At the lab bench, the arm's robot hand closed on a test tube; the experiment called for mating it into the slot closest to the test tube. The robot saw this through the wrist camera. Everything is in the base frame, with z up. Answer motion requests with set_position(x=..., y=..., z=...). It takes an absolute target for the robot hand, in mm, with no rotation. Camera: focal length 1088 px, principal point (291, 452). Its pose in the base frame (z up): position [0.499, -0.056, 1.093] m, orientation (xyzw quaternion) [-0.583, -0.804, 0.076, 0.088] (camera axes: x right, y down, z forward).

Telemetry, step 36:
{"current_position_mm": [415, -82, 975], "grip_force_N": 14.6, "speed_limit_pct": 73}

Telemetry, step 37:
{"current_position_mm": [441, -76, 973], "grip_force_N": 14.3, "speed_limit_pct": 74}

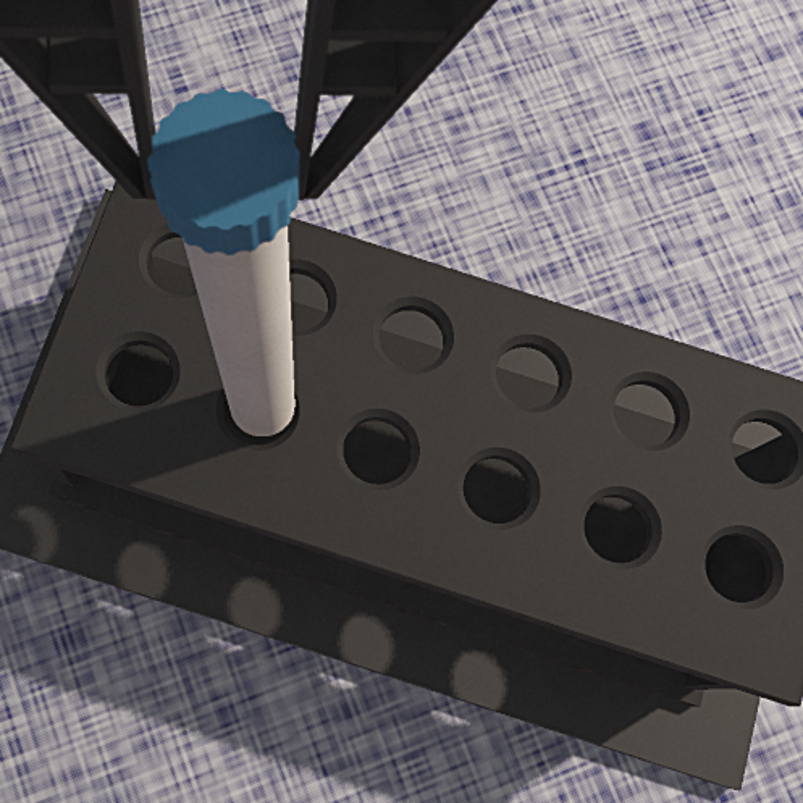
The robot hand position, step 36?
[415, -82, 975]

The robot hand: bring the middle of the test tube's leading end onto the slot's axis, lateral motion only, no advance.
set_position(x=442, y=-77, z=973)

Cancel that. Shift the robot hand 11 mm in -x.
set_position(x=430, y=-76, z=973)
